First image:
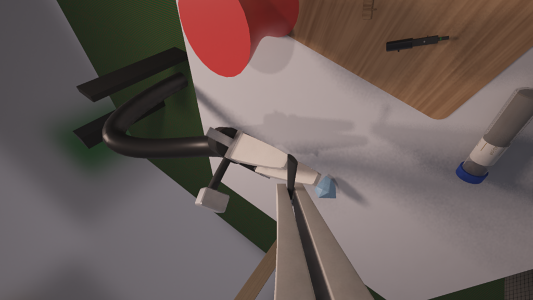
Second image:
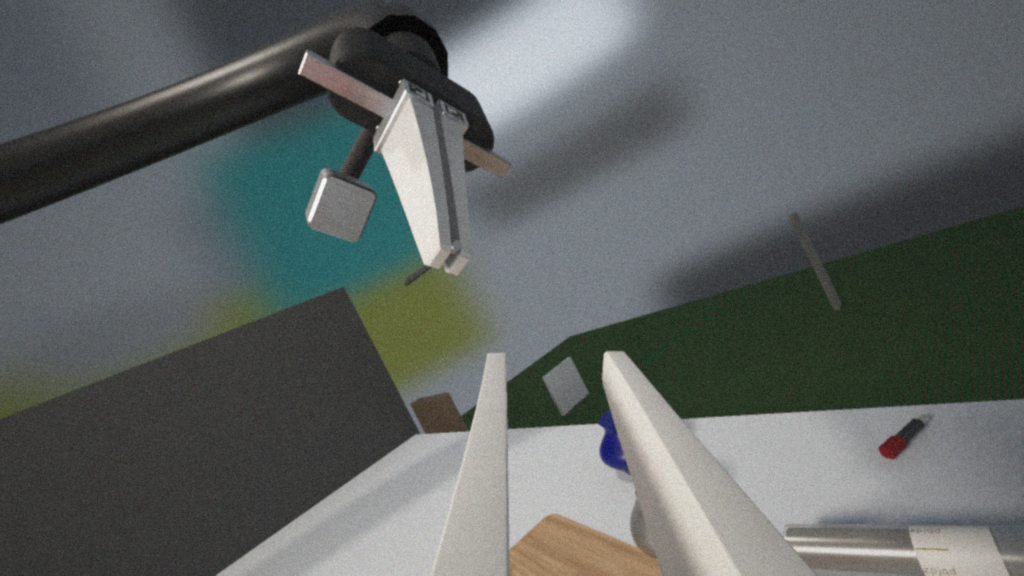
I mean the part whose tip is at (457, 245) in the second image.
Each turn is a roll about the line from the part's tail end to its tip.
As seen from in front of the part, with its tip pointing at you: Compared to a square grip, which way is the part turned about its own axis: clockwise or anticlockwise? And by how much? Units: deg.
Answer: 27° clockwise

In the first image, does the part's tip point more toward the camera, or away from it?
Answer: Away

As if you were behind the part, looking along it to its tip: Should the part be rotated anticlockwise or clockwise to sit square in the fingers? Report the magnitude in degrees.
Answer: 27° clockwise

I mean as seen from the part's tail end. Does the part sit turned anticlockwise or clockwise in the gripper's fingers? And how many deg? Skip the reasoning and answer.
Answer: 27° anticlockwise
